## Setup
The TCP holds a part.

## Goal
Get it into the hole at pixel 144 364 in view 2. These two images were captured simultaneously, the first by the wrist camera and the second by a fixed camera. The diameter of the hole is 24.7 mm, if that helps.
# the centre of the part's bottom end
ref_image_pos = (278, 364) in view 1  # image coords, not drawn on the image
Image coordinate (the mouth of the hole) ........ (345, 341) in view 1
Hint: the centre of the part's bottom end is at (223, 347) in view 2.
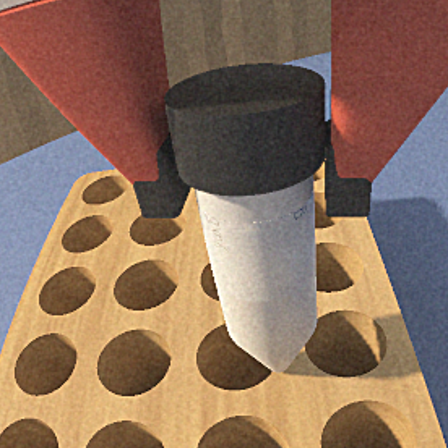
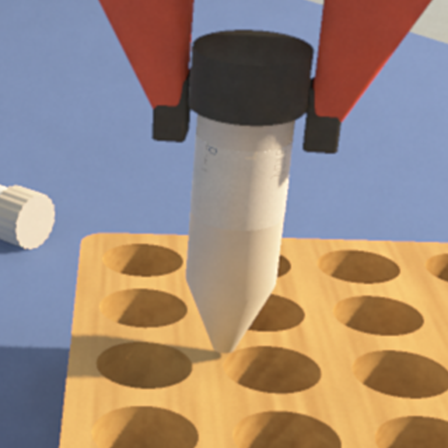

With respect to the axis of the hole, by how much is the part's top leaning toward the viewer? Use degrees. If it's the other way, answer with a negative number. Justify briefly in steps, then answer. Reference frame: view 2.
Lower end at (223, 347)
50 mm back along its center line: (241, 166)
If it were straight, that would be at (240, 163)
The difference has a component of 3.4 px toward the viewer
At about 1.43 px/mm, that's 3.4 / 1.43 = 2.4 mm
Its top leans asin(2.4 / 50) = 3° that way, so its lower end points away from the viewer
Answer: 3
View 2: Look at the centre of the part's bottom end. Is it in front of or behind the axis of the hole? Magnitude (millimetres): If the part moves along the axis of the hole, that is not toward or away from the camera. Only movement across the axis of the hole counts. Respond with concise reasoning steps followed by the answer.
View 2: lower end at (223, 347), hole at (144, 364)
View 1: lower end at (278, 364), hole at (345, 341)
Let g be the gap along the axis, d the offset away from view 2's camera, and s the offset to the right in view 2
s ≈ 20.0 mm
In view 2 it looks 5.4 mm out along the axis: 0.87 g + 0.49 d - 0.02 s = 5.4
In view 1 it looks -8.0 mm out along the axis: 0.57 g - 0.81 d - 0.15 s = -8.0
Solving: g = 2.3 mm, d = 7.8 mm
Answer: Behind, 7.8 mm
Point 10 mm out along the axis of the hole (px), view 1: (347, 322)
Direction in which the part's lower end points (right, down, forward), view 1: [0.01, 0.79, 0.61]
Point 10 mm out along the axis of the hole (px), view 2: (146, 329)
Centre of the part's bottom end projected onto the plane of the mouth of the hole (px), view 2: (222, 355)
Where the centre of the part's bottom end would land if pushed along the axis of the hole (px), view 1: (279, 368)
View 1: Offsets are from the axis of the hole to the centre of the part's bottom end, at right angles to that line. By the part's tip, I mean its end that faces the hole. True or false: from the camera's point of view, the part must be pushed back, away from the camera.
True
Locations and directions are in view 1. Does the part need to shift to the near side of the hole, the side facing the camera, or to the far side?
far
